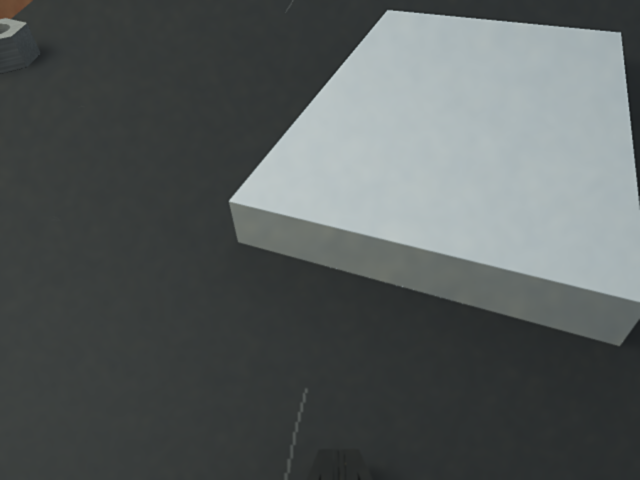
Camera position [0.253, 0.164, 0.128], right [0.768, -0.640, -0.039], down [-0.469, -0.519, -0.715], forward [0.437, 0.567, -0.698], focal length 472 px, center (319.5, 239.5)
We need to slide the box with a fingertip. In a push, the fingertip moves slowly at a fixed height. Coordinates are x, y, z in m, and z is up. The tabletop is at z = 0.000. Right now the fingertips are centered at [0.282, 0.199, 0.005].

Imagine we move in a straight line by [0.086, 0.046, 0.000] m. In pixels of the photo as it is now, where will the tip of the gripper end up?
[426, 217]

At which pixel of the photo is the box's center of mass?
[462, 119]

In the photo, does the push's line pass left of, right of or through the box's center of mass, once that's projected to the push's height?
Through it

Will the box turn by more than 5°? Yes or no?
No

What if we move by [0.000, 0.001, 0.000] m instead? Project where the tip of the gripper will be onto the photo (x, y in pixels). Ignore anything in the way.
[337, 460]

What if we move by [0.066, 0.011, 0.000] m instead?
[468, 297]
